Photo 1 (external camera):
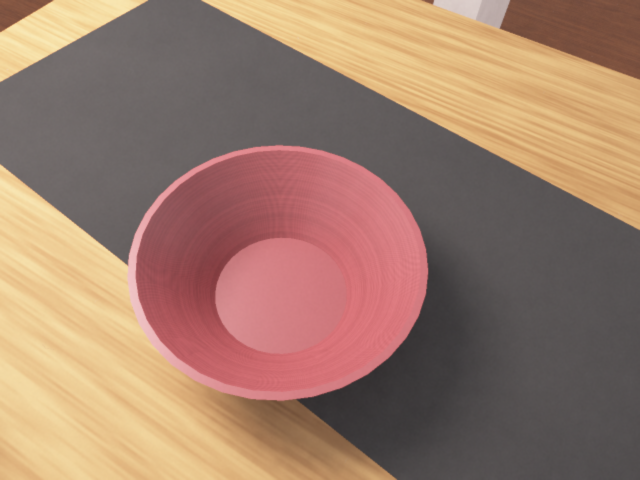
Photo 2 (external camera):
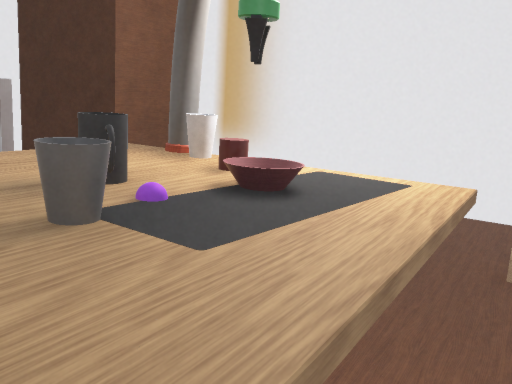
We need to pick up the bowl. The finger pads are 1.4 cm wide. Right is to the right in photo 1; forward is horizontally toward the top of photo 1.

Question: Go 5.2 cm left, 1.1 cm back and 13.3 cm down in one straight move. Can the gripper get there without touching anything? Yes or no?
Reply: Yes
